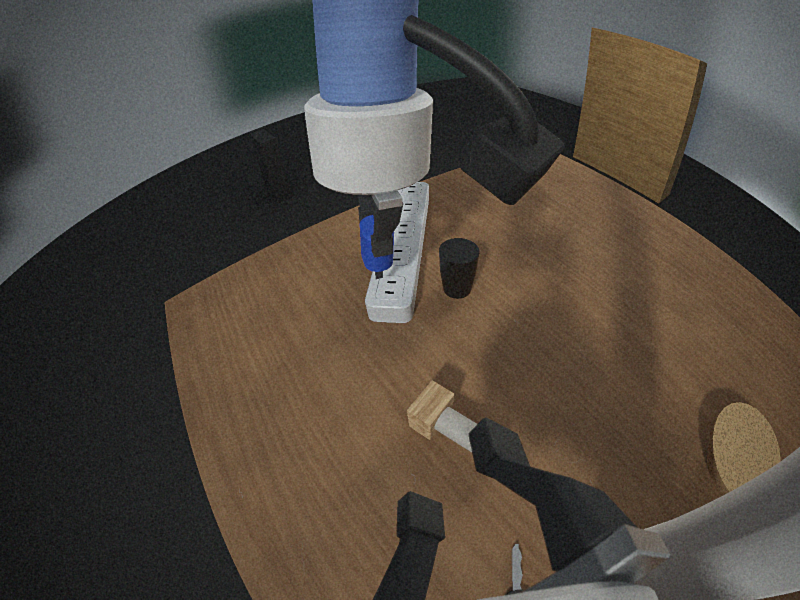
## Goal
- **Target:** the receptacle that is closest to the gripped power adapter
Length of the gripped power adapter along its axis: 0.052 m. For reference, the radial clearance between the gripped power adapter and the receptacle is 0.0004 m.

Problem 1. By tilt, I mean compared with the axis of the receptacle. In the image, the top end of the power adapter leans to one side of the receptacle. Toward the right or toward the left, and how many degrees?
Toward the right, 6°
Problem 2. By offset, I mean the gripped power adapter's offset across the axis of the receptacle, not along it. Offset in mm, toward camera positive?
-3.0 mm
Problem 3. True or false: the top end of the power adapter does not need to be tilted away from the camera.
False
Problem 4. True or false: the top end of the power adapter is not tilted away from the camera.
True
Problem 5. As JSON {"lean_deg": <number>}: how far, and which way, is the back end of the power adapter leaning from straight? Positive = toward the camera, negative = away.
{"lean_deg": 7}
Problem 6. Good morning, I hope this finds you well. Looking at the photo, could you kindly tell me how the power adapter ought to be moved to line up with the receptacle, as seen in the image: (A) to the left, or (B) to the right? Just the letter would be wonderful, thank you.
B
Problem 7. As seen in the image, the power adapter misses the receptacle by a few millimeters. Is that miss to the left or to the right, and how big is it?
To the left, 9.4 mm
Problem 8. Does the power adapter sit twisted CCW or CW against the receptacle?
It sits twisted 26° CCW.
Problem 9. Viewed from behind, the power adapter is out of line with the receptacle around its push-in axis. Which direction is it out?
Counterclockwise
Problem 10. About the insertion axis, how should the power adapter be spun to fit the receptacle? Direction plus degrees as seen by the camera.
CW 26°
